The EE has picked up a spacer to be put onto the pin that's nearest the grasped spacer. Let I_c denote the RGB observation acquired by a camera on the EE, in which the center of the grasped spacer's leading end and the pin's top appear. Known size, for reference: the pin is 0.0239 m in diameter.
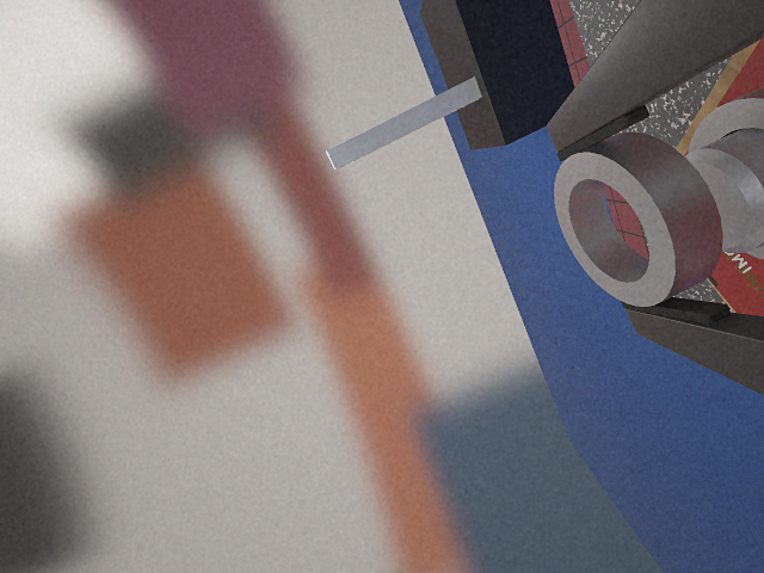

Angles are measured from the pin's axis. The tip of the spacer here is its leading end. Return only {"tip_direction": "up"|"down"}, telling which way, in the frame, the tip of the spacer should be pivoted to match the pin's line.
{"tip_direction": "down"}

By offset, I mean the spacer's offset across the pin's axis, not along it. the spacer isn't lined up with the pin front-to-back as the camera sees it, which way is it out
back, away from the camera

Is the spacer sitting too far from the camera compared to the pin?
Yes

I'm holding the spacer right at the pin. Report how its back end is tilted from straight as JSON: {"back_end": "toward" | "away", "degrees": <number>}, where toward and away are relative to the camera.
{"back_end": "toward", "degrees": 5.4}

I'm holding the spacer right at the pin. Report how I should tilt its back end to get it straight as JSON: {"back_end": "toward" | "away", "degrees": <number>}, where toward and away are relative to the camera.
{"back_end": "away", "degrees": 5.4}

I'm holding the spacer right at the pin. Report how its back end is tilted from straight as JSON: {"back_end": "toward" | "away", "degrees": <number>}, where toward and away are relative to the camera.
{"back_end": "toward", "degrees": 5.4}

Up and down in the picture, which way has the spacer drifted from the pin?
Up

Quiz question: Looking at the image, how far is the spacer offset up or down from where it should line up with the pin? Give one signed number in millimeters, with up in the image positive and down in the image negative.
+4 mm

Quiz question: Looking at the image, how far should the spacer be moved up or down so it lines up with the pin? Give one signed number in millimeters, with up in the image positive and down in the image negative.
-4 mm
